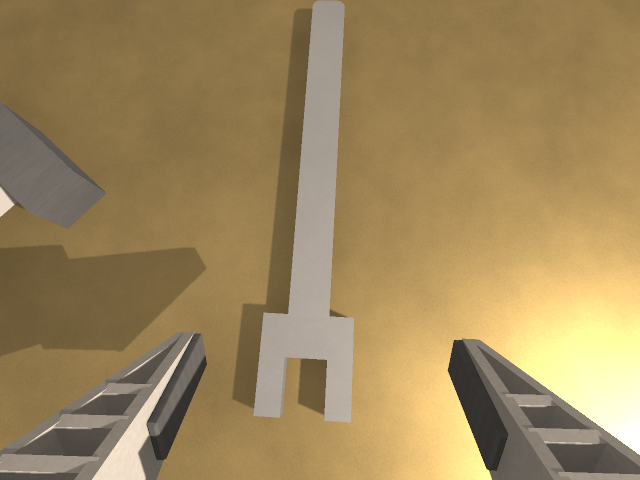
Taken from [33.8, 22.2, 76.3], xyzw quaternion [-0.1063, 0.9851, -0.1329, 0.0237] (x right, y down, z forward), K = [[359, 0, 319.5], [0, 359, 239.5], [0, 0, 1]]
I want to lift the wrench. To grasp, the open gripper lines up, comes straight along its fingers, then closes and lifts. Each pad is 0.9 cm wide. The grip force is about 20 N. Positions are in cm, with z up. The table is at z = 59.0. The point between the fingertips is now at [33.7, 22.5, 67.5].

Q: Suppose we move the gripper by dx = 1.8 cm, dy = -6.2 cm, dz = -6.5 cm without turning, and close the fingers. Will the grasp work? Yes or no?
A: No

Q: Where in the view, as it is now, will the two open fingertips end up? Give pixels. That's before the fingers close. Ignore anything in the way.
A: [254, 197] and [379, 199]
